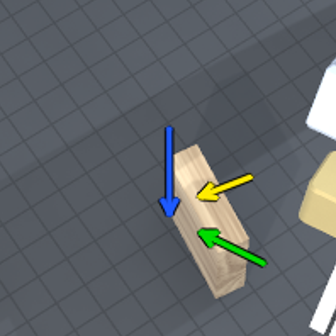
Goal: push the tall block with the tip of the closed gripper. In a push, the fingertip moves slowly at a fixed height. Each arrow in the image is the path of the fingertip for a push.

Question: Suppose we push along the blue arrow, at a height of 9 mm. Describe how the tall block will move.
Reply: It slides, and turns counterclockwise by about 20° (seen from above).
